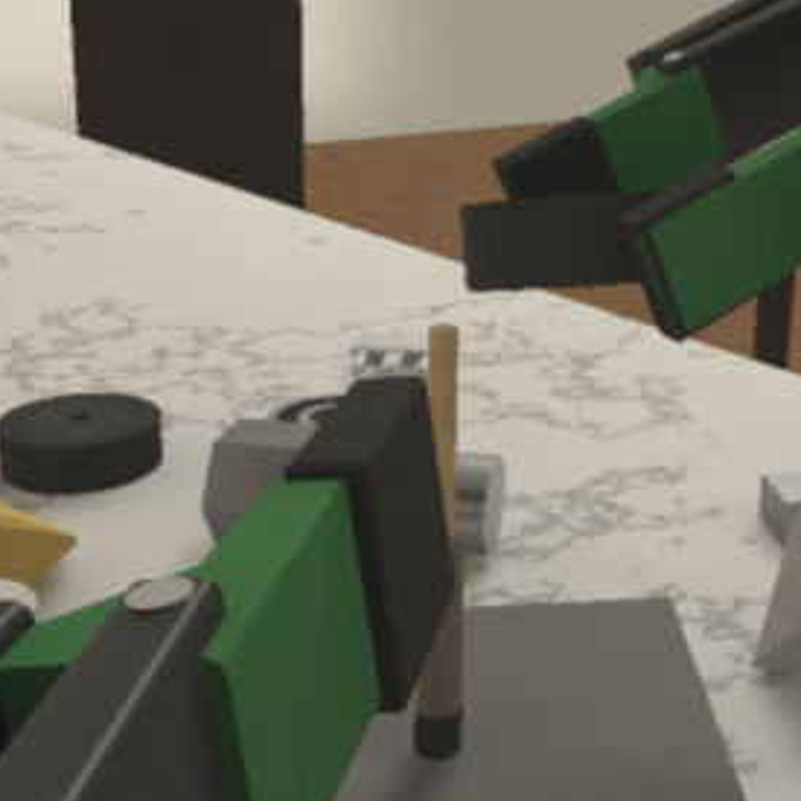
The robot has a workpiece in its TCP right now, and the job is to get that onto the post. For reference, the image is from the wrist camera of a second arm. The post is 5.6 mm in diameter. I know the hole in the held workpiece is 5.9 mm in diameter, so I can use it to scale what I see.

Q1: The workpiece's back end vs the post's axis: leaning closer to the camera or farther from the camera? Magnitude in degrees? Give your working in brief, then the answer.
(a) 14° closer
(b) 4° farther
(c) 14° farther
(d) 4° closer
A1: If it were straight, the workpiece would be seen about 75° from end-on
It's seen about 89° from end-on
Its back end leans 89 - 75 = 14° farther from the camera, so its leading end points closer to the camera
So: c

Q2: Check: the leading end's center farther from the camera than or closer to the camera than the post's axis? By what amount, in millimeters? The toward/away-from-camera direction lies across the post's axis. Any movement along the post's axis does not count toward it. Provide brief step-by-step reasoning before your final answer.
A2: Leading end at [590, 283], post at [443, 328]
Gap along the axis ≈ 7.0 mm
Pushed straight on, it lands at [589, 317]
Its miss has a component of 14.6 px farther from the camera
Scale that way ≈ 1.49 px/mm
Offset = 14.6 / 1.49 = 9.8 mm
So: farther, 9.8 mm

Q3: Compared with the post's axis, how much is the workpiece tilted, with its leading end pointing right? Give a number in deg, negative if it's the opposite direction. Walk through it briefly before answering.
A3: Leading end at [590, 283]
10 mm back along its center line: [587, 234]
If it were straight, that would be at [592, 235]
The difference has a component of 4.9 px left
At about 5.04 px/mm, that's 4.9 / 5.04 = 1.0 mm
Its back end leans asin(1.0 / 10) = 6° that way, so its leading end points right
So: 6
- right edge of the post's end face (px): [458, 328]
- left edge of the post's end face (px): [428, 327]
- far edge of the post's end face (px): [444, 323]
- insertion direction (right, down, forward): [-0.07, 0.96, 0.27]
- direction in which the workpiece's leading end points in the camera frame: [0.06, 1.00, 0.04]
